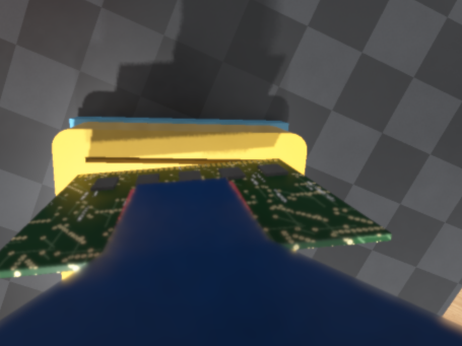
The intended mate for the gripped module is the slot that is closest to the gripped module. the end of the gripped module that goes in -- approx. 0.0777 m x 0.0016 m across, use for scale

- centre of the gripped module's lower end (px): (180,167)
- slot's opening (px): (179,161)
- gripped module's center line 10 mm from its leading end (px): (181,176)
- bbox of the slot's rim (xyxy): [86, 156, 269, 165]
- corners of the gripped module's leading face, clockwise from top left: (82,173), (273,158), (273,162), (83,177)
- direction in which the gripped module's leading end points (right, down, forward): [-0.06, -0.21, 0.98]
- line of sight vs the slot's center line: 16°
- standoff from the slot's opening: 9.7 mm
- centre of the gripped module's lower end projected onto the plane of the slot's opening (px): (179,161)
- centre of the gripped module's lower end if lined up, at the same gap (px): (179,167)

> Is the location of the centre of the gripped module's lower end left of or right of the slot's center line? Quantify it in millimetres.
0.0 mm

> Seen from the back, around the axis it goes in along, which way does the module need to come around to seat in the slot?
Clockwise

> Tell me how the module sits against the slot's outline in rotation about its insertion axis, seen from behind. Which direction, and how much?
Counterclockwise, 5 degrees

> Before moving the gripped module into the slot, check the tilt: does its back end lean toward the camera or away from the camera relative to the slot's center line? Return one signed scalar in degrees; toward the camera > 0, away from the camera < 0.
0

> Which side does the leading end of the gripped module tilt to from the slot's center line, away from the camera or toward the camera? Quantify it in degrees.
0°
